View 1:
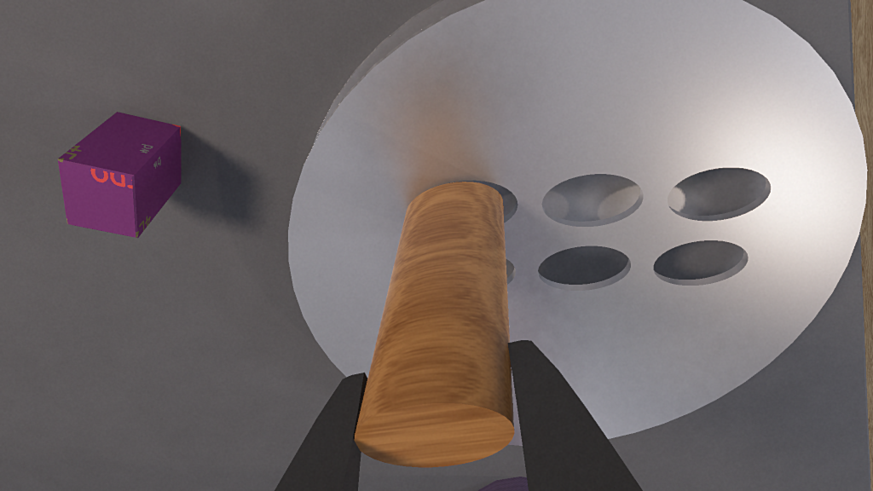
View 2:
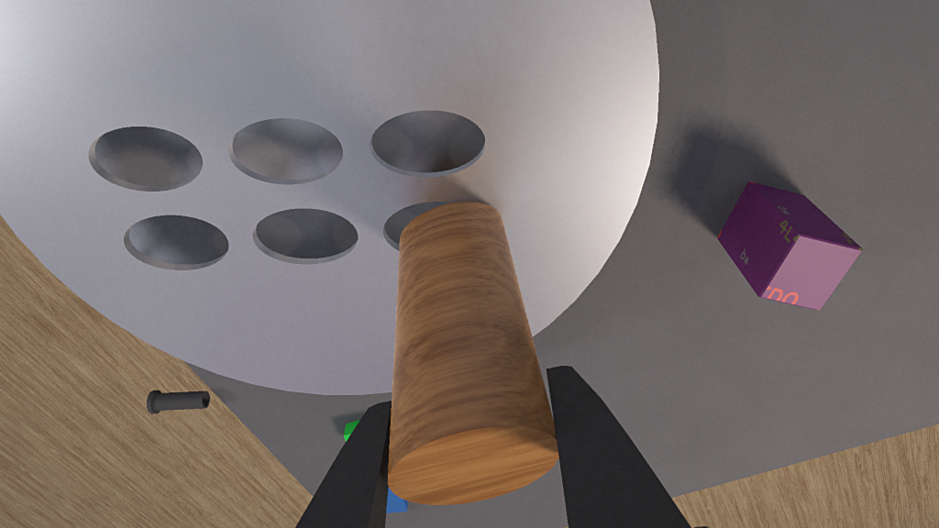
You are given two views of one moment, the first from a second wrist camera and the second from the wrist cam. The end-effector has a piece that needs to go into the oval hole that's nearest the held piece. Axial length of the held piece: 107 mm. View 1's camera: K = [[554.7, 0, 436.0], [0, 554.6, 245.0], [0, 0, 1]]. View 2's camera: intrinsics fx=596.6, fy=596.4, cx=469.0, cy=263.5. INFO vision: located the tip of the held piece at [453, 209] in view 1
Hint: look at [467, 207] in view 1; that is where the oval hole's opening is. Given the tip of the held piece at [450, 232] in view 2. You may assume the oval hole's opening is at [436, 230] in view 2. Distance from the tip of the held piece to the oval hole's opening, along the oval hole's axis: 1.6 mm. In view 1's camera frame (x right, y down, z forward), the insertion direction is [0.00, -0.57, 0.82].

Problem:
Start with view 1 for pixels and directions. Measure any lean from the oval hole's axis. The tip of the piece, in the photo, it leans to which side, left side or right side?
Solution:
right
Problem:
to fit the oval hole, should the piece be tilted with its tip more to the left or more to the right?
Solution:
left
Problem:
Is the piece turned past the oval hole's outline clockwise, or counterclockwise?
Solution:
counterclockwise
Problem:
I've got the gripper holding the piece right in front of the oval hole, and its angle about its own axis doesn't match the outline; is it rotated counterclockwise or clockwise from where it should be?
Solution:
It's rotated 13° counterclockwise from where it should be.
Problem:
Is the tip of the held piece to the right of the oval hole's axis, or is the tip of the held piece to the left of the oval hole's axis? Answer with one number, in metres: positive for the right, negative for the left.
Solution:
-0.0056
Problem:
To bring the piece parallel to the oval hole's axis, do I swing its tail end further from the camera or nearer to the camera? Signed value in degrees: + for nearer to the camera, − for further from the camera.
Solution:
-1
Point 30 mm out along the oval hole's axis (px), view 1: [471, 250]
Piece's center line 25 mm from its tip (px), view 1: [450, 244]
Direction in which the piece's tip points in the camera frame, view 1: [0.07, -0.57, 0.82]
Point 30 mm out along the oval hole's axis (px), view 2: [431, 274]
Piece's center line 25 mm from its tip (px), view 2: [454, 268]
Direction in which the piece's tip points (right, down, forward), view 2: [-0.07, -0.53, 0.84]
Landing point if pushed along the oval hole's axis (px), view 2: [451, 230]
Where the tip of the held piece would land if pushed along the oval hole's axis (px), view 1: [453, 207]
